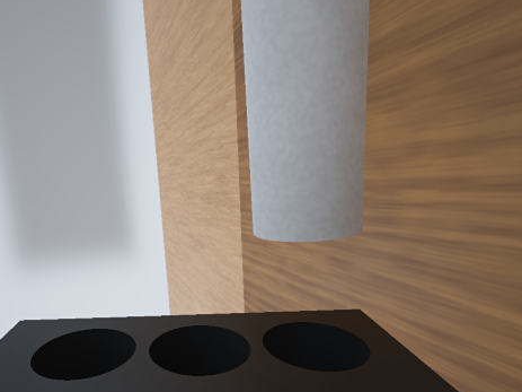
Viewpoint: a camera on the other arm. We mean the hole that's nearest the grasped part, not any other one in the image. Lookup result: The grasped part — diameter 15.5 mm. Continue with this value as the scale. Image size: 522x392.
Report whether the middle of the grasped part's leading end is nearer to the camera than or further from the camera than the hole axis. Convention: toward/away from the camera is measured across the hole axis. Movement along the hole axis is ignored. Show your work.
Tip at (305, 230), hole at (313, 343)
Gap along the axis ≈ 18.0 mm
Pushed straight in, it lands at (299, 338)
Its miss has a component of 2.8 px further from the camera
Scale that way ≈ 2.84 px/mm
Offset = 2.8 / 2.84 = 1.0 mm
=> Further
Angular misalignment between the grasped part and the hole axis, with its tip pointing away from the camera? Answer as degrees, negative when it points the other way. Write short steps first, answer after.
If it were straight, the grasped part would be seen about 80° from end-on
It's seen about 78° from end-on
Its tail end leans 80 - 78 = 2° nearer to the camera, so its tip points further from the camera
=> 2
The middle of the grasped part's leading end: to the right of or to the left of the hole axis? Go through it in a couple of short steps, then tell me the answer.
Tip at (305, 230), hole at (313, 343)
Gap along the axis ≈ 18.0 mm
Pushed straight in, it lands at (299, 338)
Its miss has a component of 14.8 px to the left
Scale that way ≈ 6.54 px/mm
Offset = 14.8 / 6.54 = 2.3 mm
=> Left
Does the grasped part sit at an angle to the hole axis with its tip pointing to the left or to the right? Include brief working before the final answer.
Tip at (305, 230)
20 mm back along its center line: (303, 84)
If it were straight, that would be at (314, 83)
The difference has a component of 10.3 px to the left
At about 7.8 px/mm, that's 10.3 / 7.8 = 1.3 mm
Its tail end leans asin(1.3 / 20) = 4° that way, so its tip points to the right
=> Right
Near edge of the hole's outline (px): (313, 370)
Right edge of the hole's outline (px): (369, 350)
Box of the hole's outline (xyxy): [262, 322, 370, 371]
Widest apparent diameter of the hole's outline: 108 px
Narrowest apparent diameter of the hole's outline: 47 px
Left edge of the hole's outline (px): (262, 337)
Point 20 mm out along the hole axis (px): (322, 218)
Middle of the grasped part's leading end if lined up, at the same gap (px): (321, 231)
